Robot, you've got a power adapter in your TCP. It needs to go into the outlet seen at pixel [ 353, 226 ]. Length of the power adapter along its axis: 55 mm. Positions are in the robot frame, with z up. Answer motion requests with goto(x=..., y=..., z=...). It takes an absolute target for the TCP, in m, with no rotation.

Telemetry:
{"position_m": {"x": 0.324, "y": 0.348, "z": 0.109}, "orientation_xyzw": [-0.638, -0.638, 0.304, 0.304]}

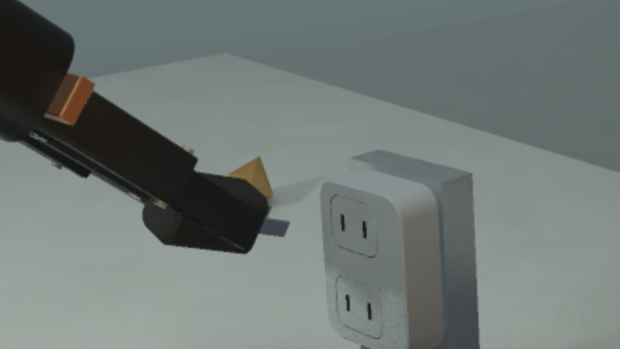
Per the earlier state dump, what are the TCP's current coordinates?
{"x": 0.324, "y": 0.348, "z": 0.109}
